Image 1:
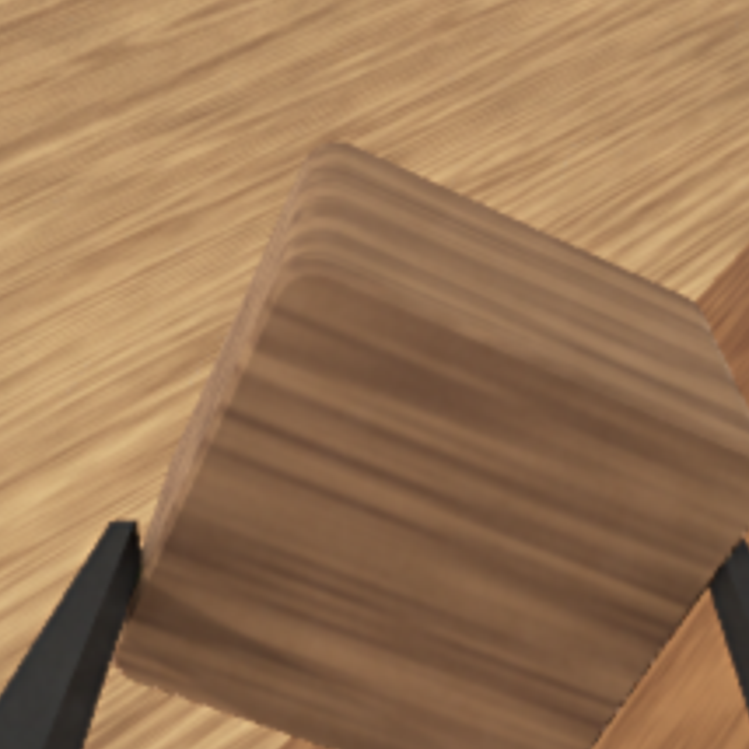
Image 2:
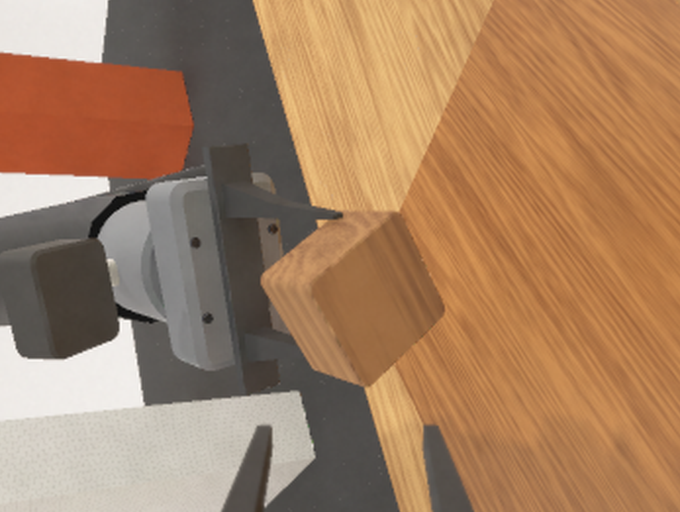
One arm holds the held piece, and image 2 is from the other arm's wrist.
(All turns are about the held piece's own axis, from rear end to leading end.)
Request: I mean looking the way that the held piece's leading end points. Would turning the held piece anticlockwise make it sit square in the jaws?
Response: yes

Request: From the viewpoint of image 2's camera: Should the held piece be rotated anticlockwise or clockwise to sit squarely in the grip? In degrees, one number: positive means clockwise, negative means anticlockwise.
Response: 25

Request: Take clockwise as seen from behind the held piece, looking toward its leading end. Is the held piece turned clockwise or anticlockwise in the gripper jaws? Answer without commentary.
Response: clockwise

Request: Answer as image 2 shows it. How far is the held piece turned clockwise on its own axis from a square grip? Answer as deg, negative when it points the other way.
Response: -25

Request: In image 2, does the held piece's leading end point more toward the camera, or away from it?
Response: toward
